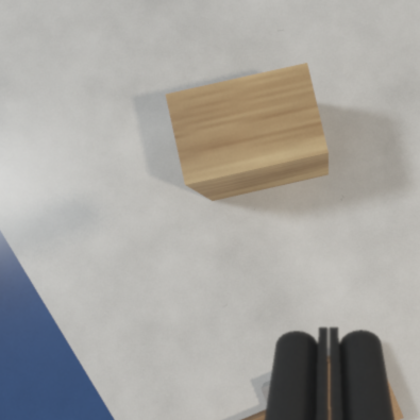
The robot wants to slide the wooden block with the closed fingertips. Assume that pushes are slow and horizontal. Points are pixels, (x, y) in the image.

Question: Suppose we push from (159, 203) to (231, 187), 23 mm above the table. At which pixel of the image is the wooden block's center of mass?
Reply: (255, 138)

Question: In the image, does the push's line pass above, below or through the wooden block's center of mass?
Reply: Below it

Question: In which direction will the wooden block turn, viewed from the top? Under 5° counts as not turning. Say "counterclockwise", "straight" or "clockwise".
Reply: counterclockwise
